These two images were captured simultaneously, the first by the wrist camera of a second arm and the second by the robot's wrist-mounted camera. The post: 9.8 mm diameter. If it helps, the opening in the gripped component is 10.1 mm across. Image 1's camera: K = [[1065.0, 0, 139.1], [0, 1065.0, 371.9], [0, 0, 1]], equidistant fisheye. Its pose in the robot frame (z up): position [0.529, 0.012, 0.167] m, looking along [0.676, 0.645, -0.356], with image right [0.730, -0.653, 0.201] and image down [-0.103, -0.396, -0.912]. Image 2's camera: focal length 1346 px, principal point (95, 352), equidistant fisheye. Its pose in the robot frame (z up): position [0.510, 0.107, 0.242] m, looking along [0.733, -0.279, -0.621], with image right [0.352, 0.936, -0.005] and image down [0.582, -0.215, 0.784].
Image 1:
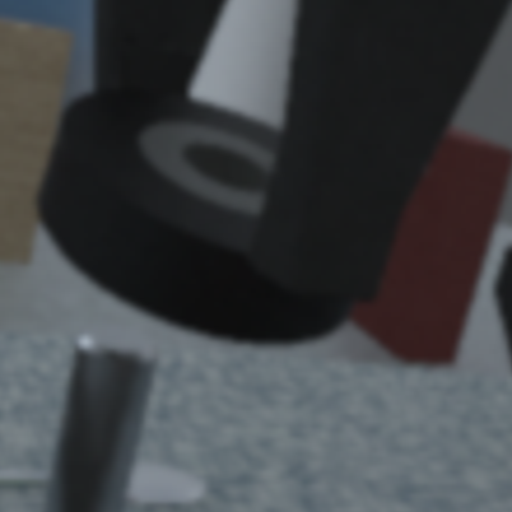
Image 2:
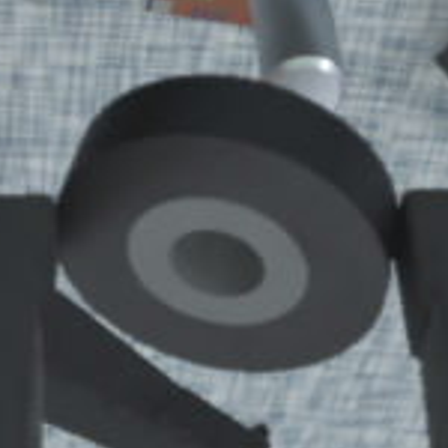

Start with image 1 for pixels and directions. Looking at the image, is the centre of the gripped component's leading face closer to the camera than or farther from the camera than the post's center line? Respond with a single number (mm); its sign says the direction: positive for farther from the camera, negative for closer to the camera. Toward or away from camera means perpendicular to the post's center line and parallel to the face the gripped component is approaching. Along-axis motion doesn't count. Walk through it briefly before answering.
Image 1: leading end at (195, 248), post at (119, 338)
Image 2: leading end at (236, 196), post at (305, 94)
Let g be the gap along the axis, d the offset away from image 1's camera, and s the offset to the right in image 1
s ≈ 6.1 mm
In image 1 it looks 11.0 mm out along the axis: 0.94 g + 0.33 d - 0.01 s = 11.0
In image 2 it looks -9.0 mm across the axis (right is positive): 0.78 d - 0.63 s = -9.0
Solving: g = 14.1 mm, d = -6.6 mm
Answer: -6.6
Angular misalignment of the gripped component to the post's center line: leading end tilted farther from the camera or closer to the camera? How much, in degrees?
Farther, 13 degrees
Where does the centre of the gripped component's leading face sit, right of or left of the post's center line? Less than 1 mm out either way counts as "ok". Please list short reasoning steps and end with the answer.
Leading end at (195, 248), post at (119, 338)
Gap along the axis ≈ 14.0 mm
Pushed straight on, it lands at (168, 369)
Its miss has a component of 54.0 px right
Scale that way ≈ 8.9 px/mm
Offset = 54.0 / 8.9 = 6.1 mm
Answer: Right
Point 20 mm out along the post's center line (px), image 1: (155, 170)
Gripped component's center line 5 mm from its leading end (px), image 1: (211, 207)
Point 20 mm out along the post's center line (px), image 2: (325, 221)
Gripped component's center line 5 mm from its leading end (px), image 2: (226, 230)
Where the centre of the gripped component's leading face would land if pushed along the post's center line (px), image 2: (228, 110)
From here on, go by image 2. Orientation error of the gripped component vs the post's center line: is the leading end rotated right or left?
Right
